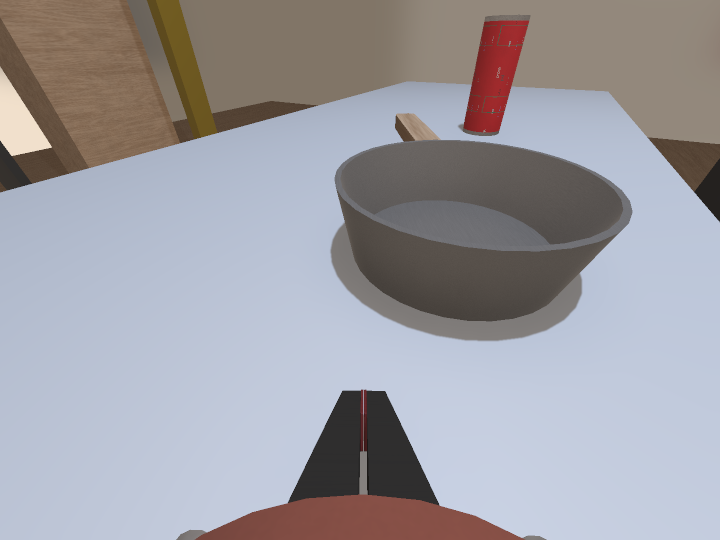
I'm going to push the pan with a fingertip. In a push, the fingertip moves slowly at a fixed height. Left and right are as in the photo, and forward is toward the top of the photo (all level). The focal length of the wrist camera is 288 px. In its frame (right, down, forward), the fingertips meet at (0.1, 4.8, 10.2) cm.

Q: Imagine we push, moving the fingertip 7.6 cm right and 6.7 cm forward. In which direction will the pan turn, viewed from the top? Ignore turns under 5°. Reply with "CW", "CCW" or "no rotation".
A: CCW

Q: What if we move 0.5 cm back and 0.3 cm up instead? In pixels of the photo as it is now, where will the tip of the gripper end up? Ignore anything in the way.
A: (363, 415)

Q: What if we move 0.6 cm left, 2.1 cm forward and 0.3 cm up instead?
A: (347, 349)
